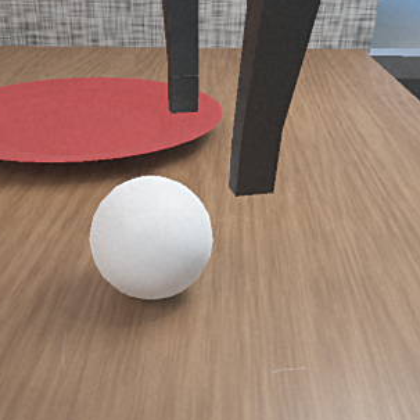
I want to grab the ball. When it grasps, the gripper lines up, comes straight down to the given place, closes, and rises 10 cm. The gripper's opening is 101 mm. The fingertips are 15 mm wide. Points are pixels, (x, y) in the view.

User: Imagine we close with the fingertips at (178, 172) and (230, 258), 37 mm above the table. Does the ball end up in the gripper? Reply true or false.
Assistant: false
